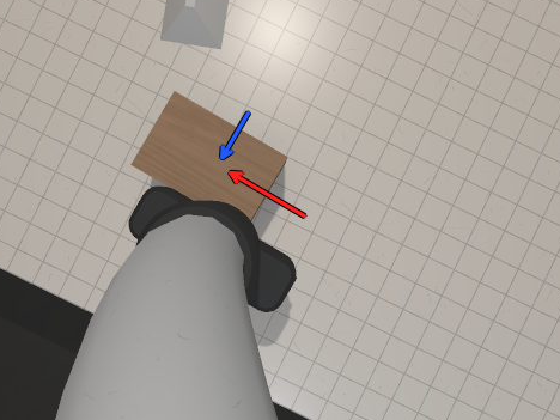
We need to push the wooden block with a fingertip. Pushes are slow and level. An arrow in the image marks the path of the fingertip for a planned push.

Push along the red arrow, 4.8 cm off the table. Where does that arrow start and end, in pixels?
From (304, 215) to (230, 173)

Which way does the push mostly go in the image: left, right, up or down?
left

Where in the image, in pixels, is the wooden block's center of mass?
(214, 164)

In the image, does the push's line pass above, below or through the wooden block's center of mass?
Through it

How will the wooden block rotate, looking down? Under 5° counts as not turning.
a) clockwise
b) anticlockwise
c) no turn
c
